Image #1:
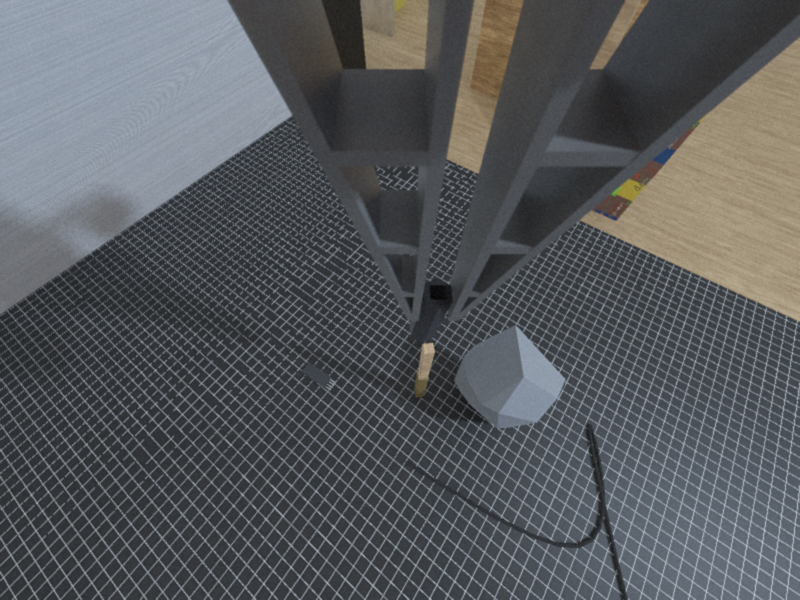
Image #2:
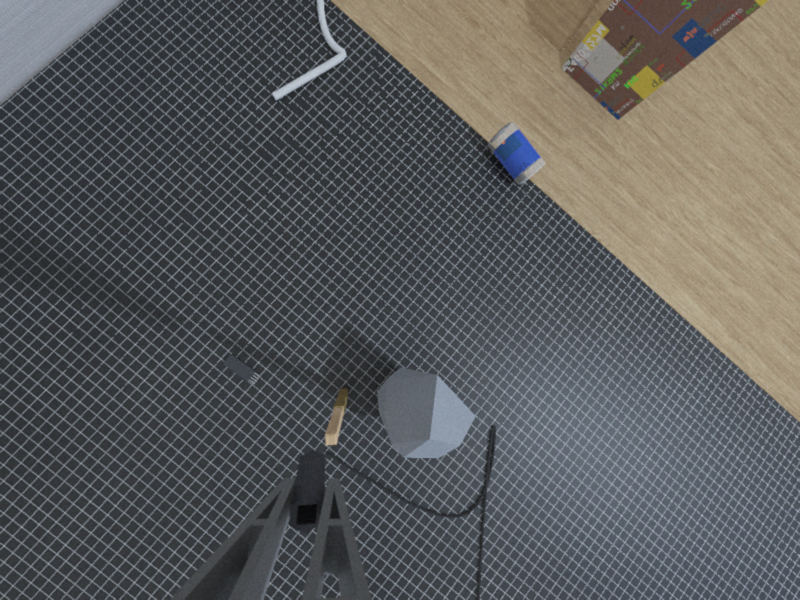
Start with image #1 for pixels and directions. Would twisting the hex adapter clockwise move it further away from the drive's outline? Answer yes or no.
Yes
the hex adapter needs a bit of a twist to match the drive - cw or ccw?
ccw
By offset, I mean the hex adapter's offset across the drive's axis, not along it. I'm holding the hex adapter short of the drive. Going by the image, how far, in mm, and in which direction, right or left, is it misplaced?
5.4 mm, left
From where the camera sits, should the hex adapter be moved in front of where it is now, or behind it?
behind
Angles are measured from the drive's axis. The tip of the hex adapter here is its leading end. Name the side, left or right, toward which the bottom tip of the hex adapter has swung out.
left
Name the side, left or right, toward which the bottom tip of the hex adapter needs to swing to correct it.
right
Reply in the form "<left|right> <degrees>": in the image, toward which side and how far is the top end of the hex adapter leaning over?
right 6
